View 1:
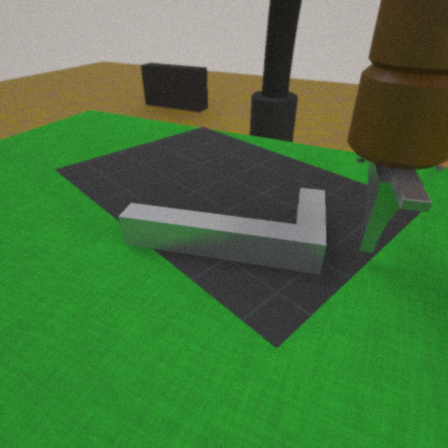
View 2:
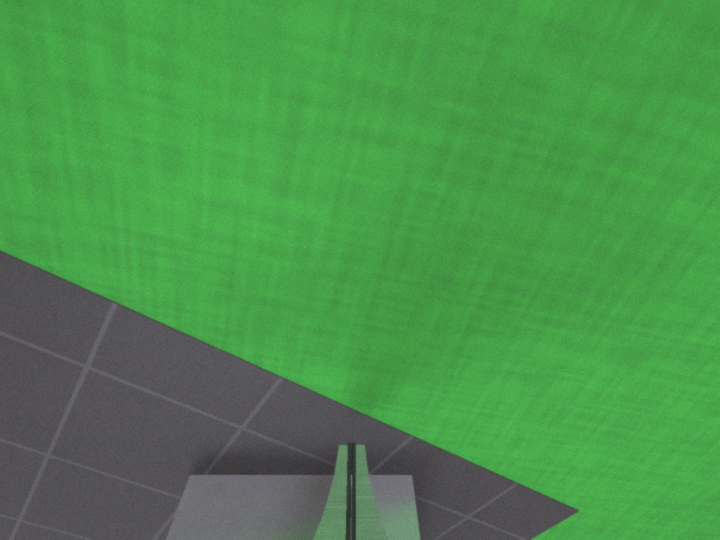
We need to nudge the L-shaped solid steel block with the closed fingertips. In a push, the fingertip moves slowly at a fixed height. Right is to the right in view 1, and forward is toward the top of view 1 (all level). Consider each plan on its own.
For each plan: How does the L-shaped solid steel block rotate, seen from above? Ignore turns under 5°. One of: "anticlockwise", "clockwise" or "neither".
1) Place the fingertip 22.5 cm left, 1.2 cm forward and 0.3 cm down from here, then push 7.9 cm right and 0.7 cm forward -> clockwise
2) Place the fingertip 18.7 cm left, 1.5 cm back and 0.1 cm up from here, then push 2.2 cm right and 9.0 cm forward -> clockwise
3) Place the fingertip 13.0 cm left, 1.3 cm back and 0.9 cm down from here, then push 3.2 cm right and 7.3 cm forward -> clockwise
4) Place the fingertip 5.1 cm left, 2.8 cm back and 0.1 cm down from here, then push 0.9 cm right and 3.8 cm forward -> anticlockwise
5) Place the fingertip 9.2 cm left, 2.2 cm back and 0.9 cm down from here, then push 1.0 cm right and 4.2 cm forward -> anticlockwise
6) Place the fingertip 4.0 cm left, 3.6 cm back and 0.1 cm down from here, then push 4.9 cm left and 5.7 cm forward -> anticlockwise
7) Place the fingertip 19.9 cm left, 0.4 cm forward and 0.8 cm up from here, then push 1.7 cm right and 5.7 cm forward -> clockwise
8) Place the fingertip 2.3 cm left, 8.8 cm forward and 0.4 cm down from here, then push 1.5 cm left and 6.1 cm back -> clockwise
